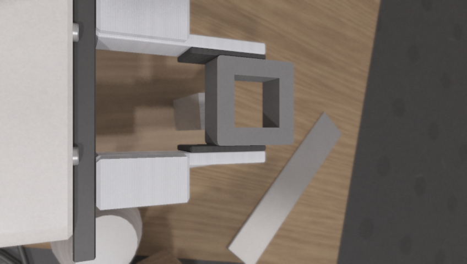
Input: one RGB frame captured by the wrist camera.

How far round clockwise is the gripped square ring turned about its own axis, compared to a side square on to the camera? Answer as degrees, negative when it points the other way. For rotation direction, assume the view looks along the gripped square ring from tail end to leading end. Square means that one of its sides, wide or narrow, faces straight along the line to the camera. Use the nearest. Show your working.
Across its leading end, its midline runs from (242, 65) to (242, 144)
Square to the camera, that would run from (235, 65) to (248, 143)
So it's rolled about 10° clockwise
=> 10
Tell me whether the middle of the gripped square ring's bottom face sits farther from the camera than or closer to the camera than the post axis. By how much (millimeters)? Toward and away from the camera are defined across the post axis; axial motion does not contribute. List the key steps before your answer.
Leading end at (242, 104), post at (216, 110)
Gap along the axis ≈ 23.9 mm
Pushed straight on, it lands at (215, 108)
Its miss has a component of 1.2 px closer to the camera
Scale that way ≈ 2.05 px/mm
Offset = 1.2 / 2.05 = 0.6 mm
=> 0.6 mm closer
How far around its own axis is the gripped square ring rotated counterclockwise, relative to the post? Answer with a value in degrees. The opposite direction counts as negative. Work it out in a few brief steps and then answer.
Across its leading end, its midline runs from (242, 65) to (242, 144)
Matched to the post, that would run from (238, 64) to (245, 143)
So it's rolled about 5° clockwise
=> -5
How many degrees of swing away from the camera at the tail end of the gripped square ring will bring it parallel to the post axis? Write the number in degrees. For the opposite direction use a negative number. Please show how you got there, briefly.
Leading end at (242, 104)
10 mm back along its center line: (254, 102)
If it were straight, that would be at (256, 102)
The difference has a component of 1.6 px closer to the camera
At about 2.41 px/mm, that's 1.6 / 2.41 = 0.7 mm
Its tail end leans asin(0.7 / 10) = 4° that way, so its leading end points farther from the camera
=> 4
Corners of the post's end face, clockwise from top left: (198, 93), (231, 91), (233, 127), (201, 130)
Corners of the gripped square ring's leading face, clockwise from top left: (204, 61), (275, 68), (275, 143), (204, 144)
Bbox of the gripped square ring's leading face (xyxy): [204, 61, 275, 144]
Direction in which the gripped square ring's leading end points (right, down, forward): [-0.41, 0.00, 0.91]
